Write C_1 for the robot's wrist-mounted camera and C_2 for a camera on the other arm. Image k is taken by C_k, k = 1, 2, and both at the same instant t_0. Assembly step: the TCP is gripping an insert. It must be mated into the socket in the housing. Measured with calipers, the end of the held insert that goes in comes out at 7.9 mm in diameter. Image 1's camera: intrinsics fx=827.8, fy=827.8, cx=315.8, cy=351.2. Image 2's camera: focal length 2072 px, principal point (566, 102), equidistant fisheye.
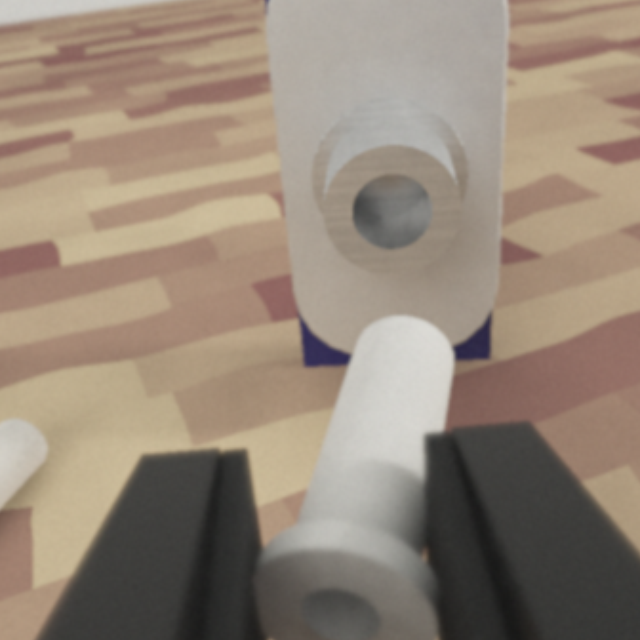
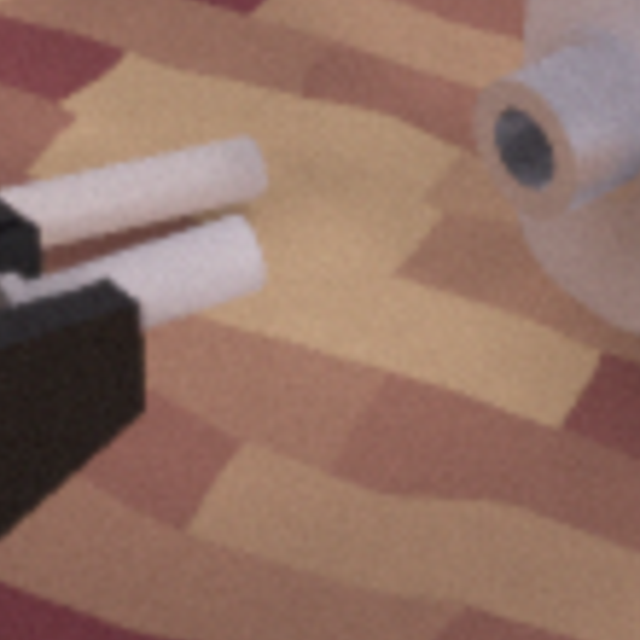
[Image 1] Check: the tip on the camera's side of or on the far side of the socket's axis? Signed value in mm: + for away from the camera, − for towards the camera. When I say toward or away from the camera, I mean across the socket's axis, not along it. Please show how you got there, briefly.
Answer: Image 1: tip at (403, 358), socket at (392, 212)
Image 2: tip at (246, 252), socket at (524, 149)
Let g be the gap along the axis, d the offset away from image 1's camera, and s the offset to the right in image 1
s ≈ 0.1 mm
In image 1 it looks 11.6 mm out along the axis: 0.38 g + 0.92 d = 11.6
In image 2 it looks 29.6 mm out along the axis: 0.81 g + 0.39 d - 0.44 s = 29.6
Solving: g = 38.1 mm, d = -3.1 mm
=> -3.1

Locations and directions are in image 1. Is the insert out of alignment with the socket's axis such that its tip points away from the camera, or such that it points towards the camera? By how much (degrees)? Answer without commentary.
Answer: Towards, 1 degree

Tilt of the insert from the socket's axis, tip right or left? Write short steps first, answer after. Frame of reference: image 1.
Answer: Tip at (403, 358)
20 mm back along its center line: (359, 540)
If it were straight, that would be at (417, 535)
The difference has a component of 59.2 px left
At about 16.55 px/mm, that's 59.2 / 16.55 = 3.6 mm
Its tail end leans asin(3.6 / 20) = 10° that way, so its tip points right
=> Right
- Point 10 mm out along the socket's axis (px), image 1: (394, 246)
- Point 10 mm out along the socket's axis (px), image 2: (457, 180)
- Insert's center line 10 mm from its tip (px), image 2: (156, 282)
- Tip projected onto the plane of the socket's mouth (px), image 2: (525, 125)
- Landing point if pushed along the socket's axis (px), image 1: (390, 187)
